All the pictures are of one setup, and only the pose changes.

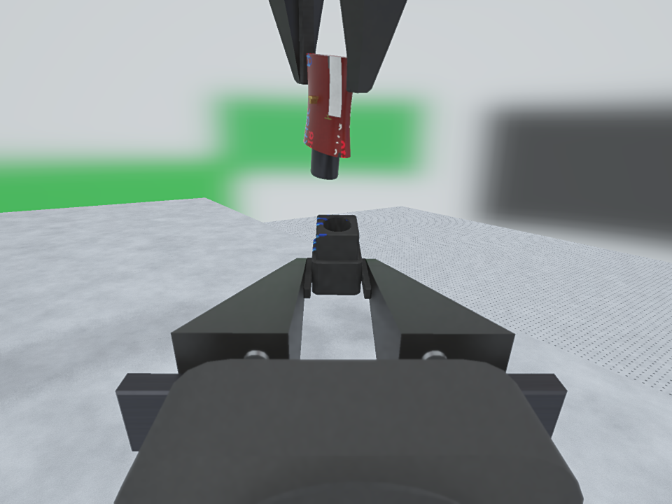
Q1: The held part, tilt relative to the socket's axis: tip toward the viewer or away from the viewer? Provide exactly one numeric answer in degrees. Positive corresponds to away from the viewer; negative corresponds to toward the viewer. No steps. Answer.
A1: 0
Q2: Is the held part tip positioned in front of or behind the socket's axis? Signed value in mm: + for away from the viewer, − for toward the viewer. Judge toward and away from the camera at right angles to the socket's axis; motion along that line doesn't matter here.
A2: -0.1
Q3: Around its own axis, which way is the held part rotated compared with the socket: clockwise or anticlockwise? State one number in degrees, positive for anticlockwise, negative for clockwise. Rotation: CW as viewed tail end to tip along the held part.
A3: 30
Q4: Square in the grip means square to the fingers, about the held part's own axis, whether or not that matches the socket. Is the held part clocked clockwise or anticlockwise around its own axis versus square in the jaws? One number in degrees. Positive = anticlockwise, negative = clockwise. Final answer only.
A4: -1
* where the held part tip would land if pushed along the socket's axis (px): x=323, y=223

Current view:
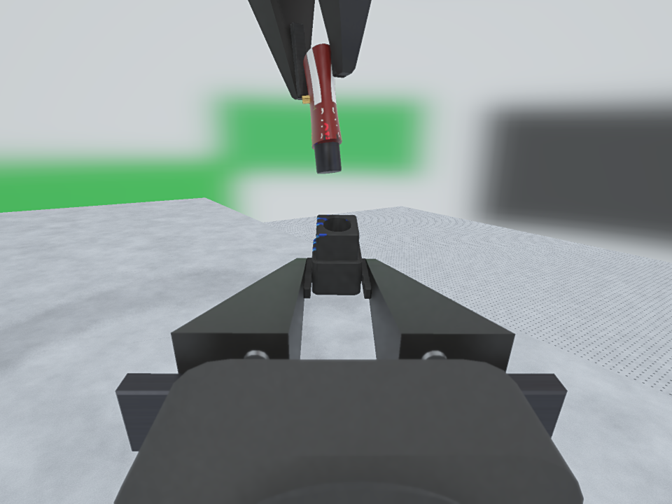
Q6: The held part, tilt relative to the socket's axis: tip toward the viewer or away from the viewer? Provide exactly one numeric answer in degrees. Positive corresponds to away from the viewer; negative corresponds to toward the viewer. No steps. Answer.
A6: -20
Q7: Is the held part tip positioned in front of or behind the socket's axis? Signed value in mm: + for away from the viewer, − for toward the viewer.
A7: 0.0
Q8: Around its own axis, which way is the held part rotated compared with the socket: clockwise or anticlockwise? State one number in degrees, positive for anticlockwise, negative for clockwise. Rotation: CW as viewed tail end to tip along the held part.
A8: 8
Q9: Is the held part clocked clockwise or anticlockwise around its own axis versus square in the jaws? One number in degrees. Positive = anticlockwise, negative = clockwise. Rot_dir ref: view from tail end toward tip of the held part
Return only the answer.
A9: -25
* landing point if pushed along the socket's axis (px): x=328, y=223

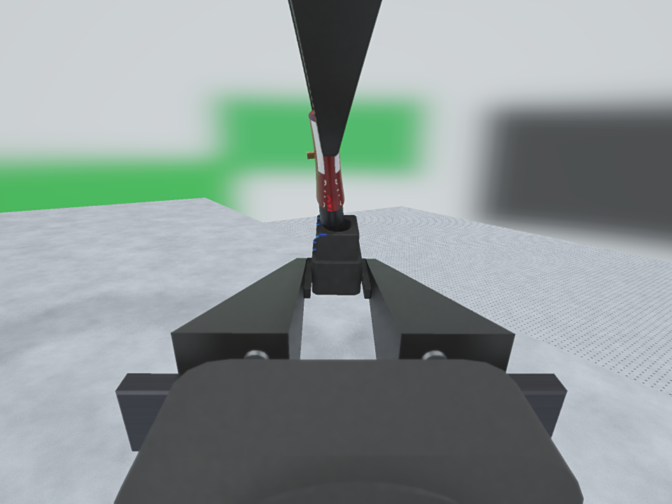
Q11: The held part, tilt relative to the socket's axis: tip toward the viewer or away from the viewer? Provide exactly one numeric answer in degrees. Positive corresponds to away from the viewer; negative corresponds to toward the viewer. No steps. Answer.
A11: 2
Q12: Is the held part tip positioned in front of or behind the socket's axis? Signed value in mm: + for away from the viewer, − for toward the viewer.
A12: -0.1
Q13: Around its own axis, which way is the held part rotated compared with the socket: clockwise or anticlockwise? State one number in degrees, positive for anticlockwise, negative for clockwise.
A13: 4
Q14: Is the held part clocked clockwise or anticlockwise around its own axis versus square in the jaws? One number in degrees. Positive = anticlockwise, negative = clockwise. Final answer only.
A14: -1
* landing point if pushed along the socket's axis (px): x=331, y=223

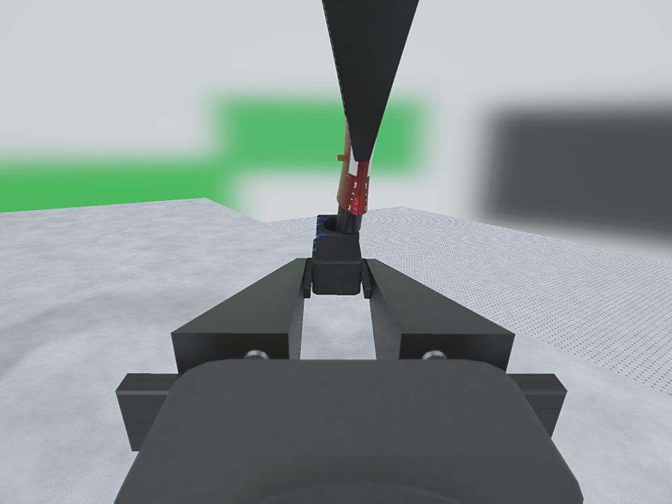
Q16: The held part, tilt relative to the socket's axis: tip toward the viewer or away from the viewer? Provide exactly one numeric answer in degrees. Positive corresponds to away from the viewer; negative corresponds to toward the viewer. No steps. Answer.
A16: -4
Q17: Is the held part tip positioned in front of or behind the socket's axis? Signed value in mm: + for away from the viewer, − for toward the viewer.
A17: -4.3
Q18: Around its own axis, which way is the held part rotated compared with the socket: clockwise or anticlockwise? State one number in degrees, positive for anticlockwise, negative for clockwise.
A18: 7
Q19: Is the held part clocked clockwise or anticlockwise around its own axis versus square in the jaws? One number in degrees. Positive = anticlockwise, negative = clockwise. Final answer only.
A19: 6
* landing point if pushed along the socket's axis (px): x=348, y=228

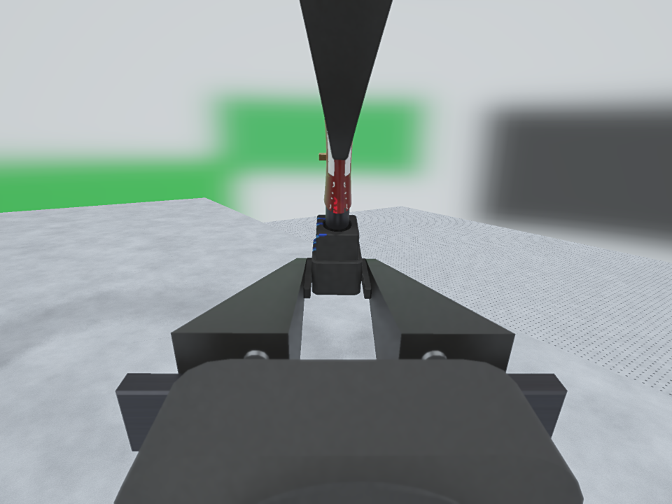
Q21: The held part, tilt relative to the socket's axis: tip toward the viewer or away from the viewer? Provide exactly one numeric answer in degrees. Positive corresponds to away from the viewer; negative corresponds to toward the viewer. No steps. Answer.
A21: 0
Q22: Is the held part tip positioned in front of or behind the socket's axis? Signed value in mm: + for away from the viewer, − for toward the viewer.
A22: 0.0
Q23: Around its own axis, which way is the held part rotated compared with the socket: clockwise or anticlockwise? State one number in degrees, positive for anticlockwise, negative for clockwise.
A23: 0
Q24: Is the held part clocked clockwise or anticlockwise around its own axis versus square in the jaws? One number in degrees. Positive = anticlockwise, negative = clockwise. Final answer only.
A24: 0
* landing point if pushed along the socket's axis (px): x=337, y=223

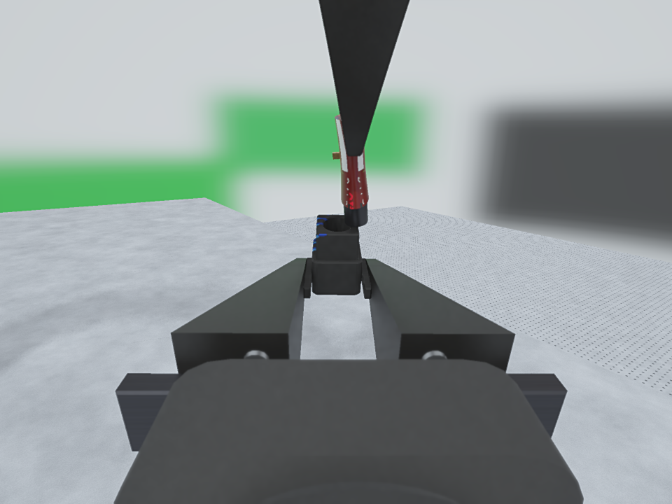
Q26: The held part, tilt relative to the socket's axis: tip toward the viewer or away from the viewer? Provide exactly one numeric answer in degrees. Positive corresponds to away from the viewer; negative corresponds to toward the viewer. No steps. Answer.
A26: -3
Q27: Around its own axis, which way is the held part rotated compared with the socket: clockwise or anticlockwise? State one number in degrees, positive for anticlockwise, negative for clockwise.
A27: -3
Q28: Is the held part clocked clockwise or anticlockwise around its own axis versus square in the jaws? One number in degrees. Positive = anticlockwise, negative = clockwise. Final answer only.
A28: -3
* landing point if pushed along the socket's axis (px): x=356, y=224

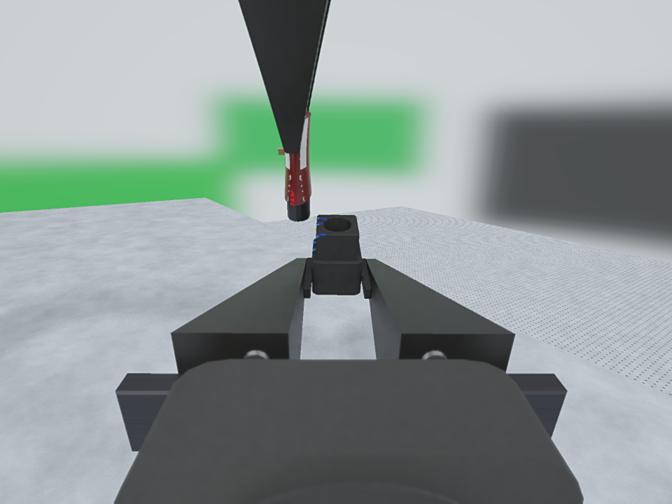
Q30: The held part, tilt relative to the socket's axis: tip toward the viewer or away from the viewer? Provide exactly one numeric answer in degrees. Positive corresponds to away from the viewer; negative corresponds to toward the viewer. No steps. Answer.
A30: 0
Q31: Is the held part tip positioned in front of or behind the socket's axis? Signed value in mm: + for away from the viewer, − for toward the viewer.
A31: 6.8
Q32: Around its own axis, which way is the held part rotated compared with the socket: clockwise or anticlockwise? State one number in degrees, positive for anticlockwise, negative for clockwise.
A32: 0
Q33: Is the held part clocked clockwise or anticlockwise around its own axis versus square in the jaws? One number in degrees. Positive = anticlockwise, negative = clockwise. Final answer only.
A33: 0
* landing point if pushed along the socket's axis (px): x=298, y=216

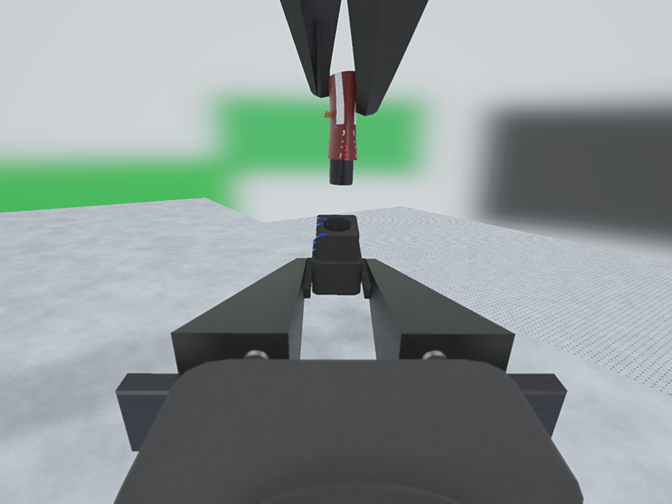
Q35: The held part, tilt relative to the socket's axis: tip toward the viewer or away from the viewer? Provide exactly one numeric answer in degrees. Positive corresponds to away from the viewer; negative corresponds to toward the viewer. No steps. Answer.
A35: -12
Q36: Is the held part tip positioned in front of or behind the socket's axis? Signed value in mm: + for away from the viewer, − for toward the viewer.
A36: 9.1
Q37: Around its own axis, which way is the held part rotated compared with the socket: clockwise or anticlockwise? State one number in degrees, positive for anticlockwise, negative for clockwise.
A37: 10
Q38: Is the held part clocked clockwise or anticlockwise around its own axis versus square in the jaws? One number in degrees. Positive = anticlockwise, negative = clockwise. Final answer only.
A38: -28
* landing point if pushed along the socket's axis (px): x=340, y=214
